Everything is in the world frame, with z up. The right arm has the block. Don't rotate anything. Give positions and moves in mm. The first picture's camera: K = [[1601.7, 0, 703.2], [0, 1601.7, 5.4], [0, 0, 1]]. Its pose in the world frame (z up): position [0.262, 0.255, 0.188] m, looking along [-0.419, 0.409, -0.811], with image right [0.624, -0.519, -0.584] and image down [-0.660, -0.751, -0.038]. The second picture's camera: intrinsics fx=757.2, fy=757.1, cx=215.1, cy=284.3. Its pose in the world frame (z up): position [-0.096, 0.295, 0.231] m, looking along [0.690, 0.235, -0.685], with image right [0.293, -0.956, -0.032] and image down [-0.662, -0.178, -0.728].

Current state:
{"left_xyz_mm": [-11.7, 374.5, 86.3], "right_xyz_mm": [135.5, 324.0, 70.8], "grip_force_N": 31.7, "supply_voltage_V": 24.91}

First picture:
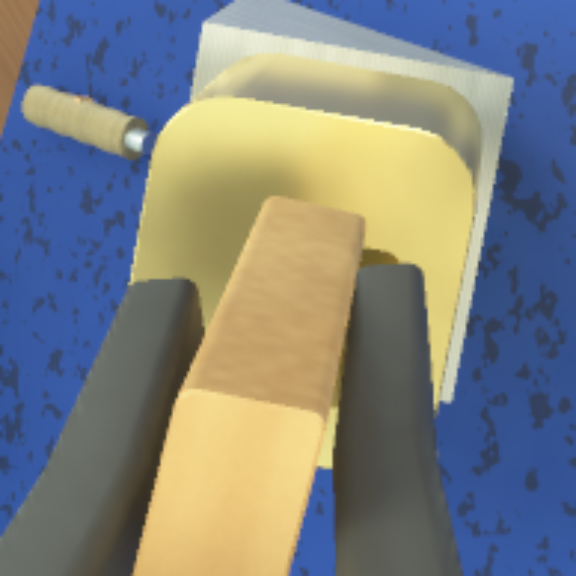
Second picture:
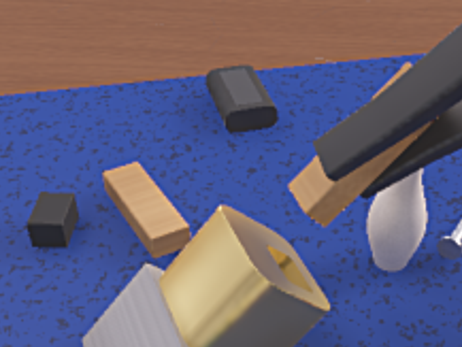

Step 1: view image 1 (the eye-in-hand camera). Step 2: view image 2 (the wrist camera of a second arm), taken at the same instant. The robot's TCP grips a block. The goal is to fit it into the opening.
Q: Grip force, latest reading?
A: 31.7 N

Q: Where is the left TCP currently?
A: [-11.7, 374.5, 86.3]

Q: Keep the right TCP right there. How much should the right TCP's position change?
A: [0.0, 0.0, 0.0]
